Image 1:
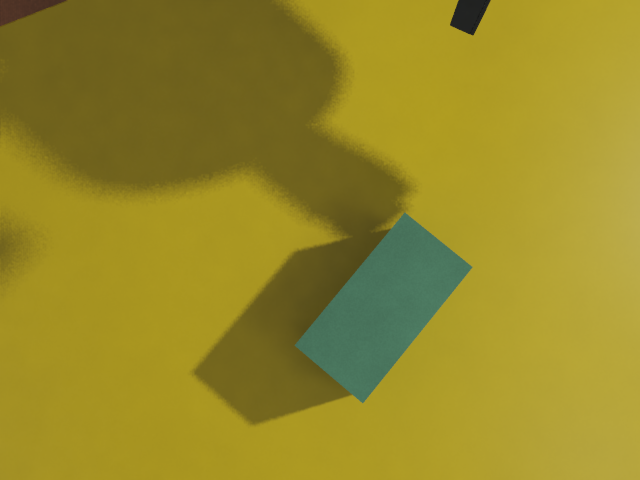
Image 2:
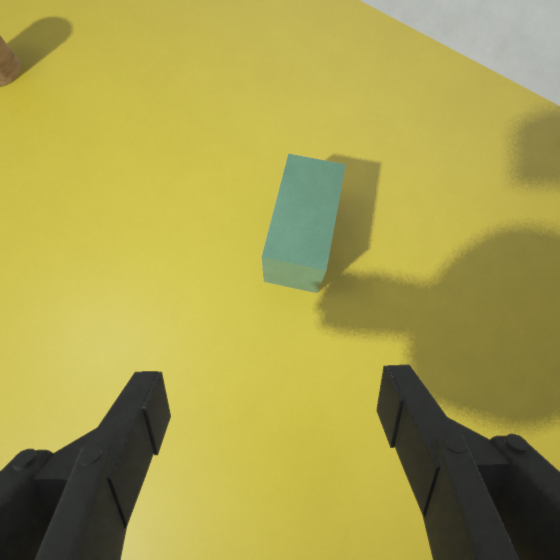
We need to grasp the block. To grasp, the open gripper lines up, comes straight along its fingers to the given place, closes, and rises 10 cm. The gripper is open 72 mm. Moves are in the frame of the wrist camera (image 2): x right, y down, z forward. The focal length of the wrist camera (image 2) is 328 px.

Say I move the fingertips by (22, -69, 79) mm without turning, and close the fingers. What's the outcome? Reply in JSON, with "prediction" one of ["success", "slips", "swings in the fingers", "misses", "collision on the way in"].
{"prediction": "success"}

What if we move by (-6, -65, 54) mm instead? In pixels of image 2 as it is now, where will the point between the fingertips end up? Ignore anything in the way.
(264, 225)

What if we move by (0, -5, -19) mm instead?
(272, 396)

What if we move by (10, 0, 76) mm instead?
(294, 346)

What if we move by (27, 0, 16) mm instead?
(345, 377)
